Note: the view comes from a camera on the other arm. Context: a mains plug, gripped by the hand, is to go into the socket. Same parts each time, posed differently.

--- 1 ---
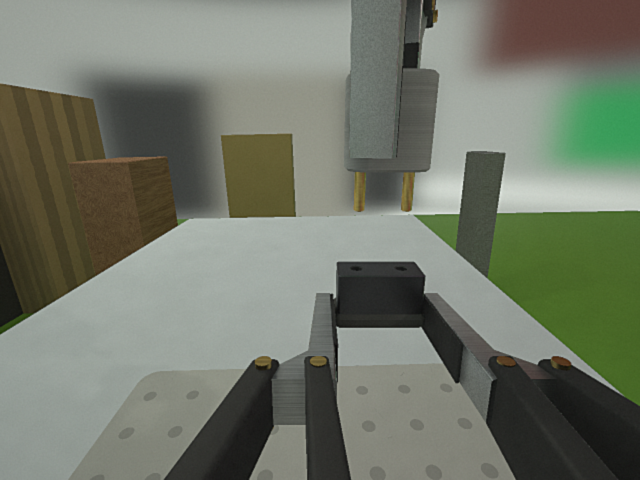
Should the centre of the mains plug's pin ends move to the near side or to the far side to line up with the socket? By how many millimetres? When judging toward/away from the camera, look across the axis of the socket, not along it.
0 mm
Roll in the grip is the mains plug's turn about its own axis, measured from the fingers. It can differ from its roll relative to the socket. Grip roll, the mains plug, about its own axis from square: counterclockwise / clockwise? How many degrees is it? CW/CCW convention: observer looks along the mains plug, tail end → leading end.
23 degrees counterclockwise
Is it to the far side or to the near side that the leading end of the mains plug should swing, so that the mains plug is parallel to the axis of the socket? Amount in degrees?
0 degrees
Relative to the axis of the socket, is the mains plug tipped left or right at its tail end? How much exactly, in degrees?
0 degrees
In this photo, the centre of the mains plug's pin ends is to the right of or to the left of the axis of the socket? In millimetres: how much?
0 mm
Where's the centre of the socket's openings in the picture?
(378, 268)

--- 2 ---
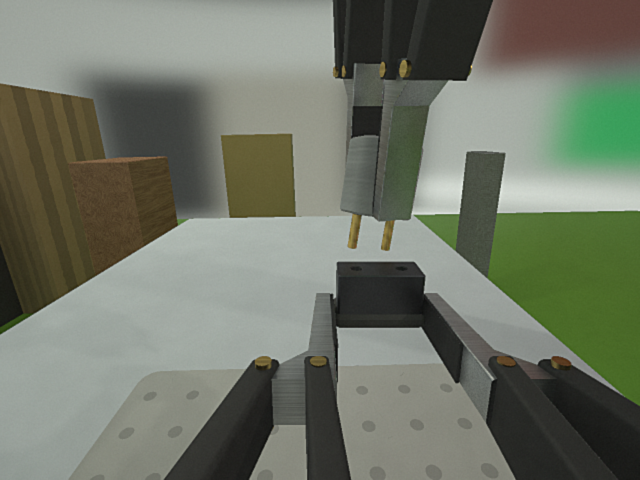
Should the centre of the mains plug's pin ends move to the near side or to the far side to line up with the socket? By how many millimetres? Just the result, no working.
18 mm to the near side
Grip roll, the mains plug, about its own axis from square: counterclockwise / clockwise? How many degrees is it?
8 degrees counterclockwise
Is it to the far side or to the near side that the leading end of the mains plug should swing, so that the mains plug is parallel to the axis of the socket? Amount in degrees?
10 degrees to the far side
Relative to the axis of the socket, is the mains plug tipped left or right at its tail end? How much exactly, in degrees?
7 degrees right
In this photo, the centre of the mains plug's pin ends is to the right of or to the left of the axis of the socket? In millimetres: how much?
5 mm left
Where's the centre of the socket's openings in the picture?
(378, 268)

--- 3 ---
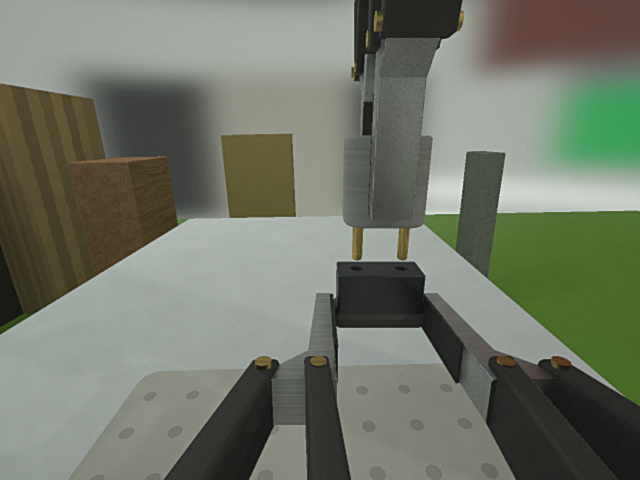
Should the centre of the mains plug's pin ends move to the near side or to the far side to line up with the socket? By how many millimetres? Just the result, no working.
0 mm
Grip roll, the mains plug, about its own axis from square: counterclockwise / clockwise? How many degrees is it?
0 degrees
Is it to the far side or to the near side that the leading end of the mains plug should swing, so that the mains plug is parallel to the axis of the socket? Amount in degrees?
0 degrees
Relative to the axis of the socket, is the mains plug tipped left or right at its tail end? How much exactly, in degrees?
0 degrees
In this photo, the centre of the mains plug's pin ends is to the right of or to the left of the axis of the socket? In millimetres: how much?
0 mm
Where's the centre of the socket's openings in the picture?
(378, 268)

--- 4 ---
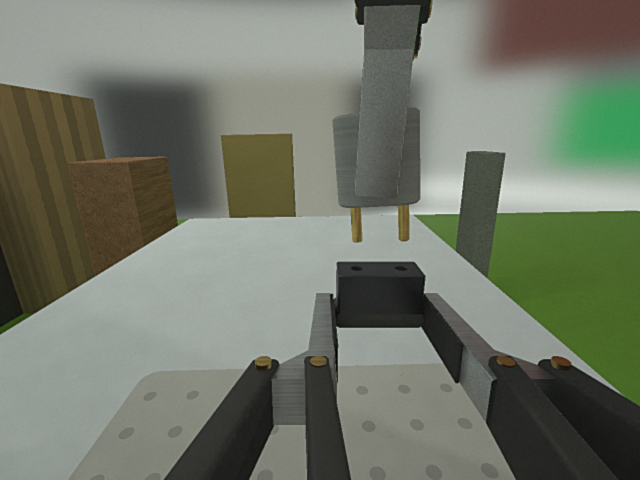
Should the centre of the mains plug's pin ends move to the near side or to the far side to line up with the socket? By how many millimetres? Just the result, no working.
0 mm
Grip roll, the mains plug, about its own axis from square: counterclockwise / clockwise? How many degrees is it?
0 degrees
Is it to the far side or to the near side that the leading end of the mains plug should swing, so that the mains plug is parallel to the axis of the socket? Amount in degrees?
1 degree to the far side
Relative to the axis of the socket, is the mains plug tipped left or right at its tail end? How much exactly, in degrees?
5 degrees left
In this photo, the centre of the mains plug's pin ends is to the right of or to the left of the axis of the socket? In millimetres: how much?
0 mm
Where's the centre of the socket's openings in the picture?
(378, 268)

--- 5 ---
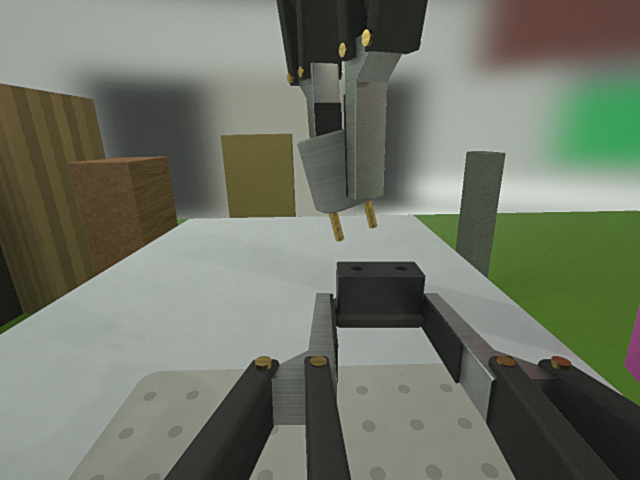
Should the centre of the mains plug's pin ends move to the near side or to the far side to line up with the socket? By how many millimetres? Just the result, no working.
25 mm to the near side
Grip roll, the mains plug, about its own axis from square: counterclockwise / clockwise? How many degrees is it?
4 degrees clockwise
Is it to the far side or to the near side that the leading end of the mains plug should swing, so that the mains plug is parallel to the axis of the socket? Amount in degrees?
3 degrees to the near side
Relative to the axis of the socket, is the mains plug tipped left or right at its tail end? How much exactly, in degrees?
15 degrees left
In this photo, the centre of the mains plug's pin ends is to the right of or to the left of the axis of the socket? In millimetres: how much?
11 mm left
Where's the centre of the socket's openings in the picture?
(378, 268)

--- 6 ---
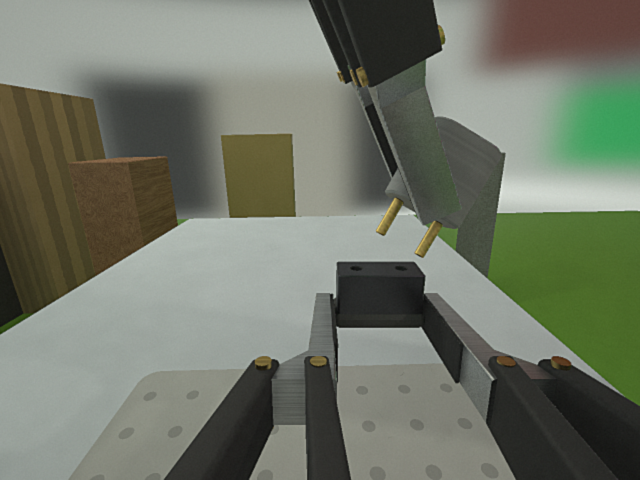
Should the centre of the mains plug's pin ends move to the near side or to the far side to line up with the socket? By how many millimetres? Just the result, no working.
2 mm to the near side
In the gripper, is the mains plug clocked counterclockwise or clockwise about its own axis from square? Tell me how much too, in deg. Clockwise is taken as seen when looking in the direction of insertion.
10 degrees clockwise
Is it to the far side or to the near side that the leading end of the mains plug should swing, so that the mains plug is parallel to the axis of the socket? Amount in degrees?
18 degrees to the far side
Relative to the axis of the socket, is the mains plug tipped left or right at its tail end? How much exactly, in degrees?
26 degrees right
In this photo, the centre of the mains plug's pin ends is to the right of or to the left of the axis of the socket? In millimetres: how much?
8 mm right
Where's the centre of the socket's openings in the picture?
(378, 268)

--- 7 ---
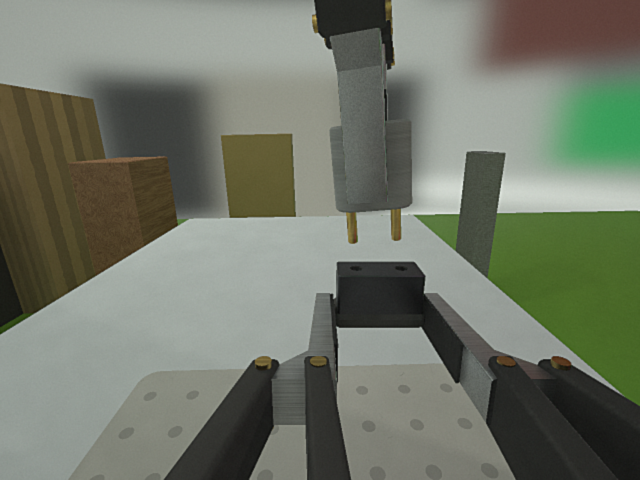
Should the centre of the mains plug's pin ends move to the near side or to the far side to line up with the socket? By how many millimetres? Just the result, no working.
9 mm to the near side
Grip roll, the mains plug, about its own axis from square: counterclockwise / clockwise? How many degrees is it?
9 degrees counterclockwise
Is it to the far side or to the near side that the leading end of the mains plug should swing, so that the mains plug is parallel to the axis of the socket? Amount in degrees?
1 degree to the near side
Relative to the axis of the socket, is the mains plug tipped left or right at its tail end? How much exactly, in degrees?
6 degrees left
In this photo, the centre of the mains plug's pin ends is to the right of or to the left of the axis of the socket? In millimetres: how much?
2 mm left
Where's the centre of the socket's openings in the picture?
(378, 268)

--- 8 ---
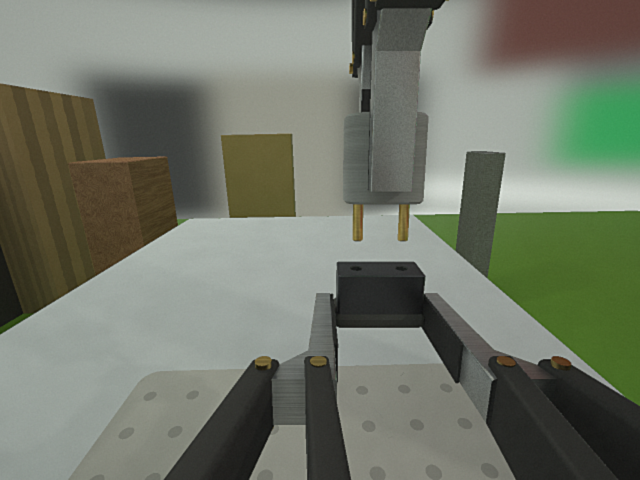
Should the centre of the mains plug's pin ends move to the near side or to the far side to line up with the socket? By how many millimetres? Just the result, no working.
3 mm to the near side
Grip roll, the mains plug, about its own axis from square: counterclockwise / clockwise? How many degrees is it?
2 degrees clockwise
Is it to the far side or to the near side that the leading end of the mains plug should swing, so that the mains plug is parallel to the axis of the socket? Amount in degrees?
5 degrees to the far side
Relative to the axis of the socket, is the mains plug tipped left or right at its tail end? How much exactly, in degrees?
1 degree left
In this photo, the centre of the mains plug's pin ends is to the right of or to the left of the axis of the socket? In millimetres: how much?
0 mm
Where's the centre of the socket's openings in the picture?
(378, 268)
